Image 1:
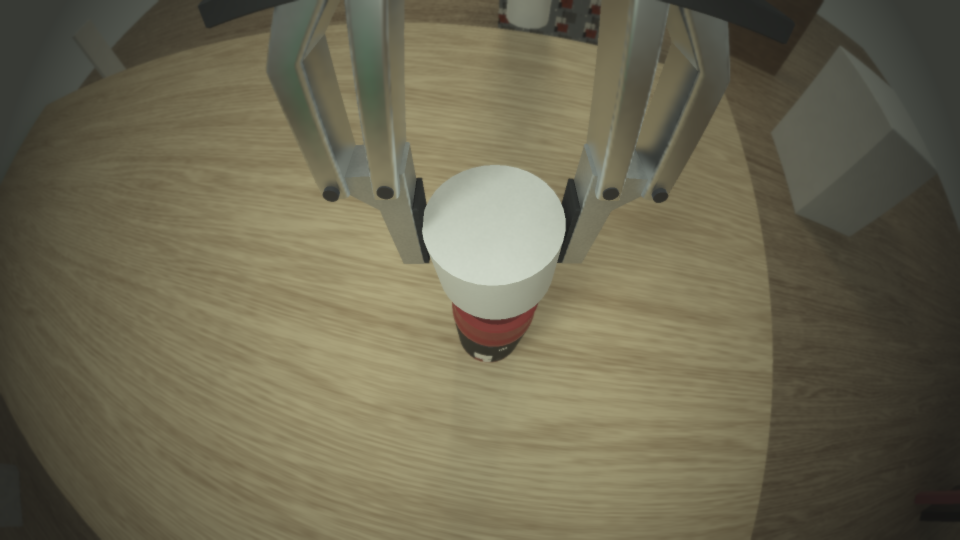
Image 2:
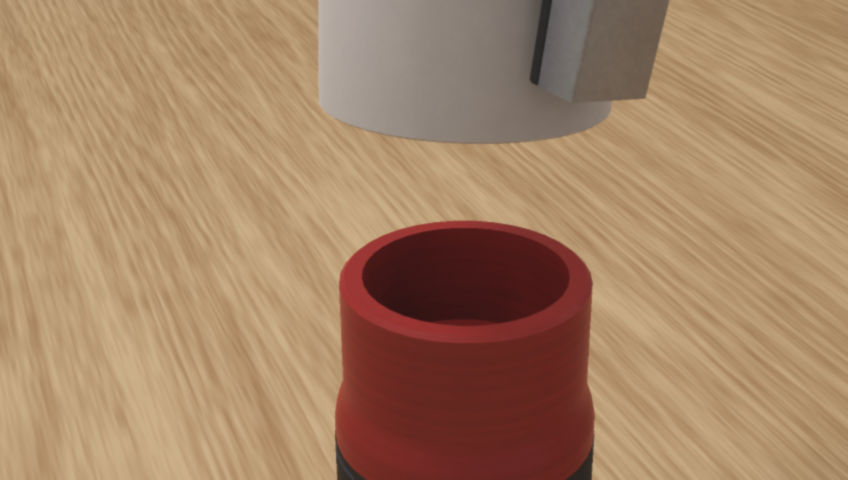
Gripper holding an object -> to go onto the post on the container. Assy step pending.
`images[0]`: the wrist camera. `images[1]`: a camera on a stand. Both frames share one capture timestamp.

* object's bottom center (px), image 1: (495, 264)
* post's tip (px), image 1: (496, 289)
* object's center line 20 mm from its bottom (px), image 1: (494, 237)
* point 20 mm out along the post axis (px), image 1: (498, 273)
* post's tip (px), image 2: (465, 273)
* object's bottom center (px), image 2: (464, 102)
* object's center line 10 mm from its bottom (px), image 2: (466, 36)
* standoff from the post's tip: 28 mm
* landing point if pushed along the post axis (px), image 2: (463, 268)
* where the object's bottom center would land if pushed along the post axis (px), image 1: (492, 287)
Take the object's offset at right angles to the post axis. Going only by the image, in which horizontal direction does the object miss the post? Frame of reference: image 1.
Leftward
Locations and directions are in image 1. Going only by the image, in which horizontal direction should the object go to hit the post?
Rightward
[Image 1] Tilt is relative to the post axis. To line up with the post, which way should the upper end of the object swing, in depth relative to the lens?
Toward the lens
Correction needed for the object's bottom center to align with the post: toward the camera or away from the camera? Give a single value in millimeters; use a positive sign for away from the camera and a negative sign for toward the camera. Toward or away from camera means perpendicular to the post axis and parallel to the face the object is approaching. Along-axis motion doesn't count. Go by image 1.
0
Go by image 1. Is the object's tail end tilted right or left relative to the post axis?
left
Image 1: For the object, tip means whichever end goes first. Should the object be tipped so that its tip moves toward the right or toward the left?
Its tip should move toward the left.
